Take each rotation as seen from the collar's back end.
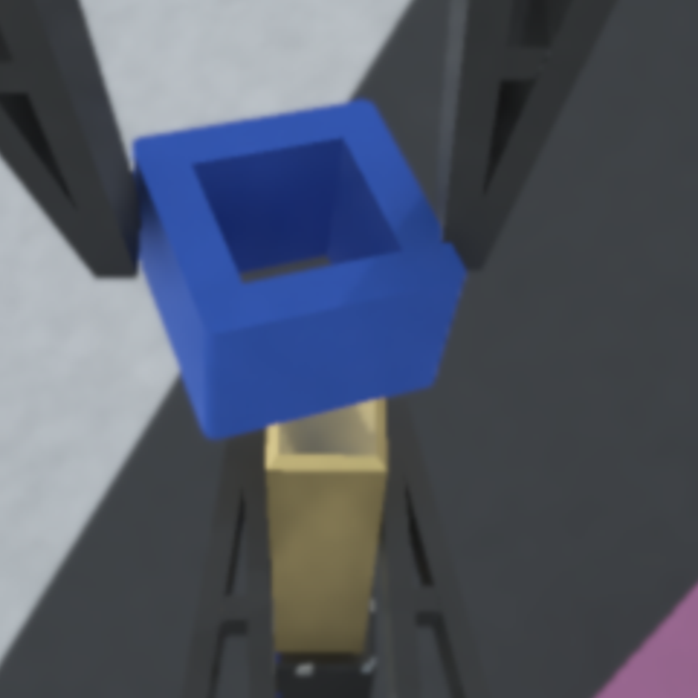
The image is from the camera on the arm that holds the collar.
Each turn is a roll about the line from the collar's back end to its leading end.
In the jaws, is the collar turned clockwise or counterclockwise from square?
Counterclockwise

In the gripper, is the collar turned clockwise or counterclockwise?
Counterclockwise
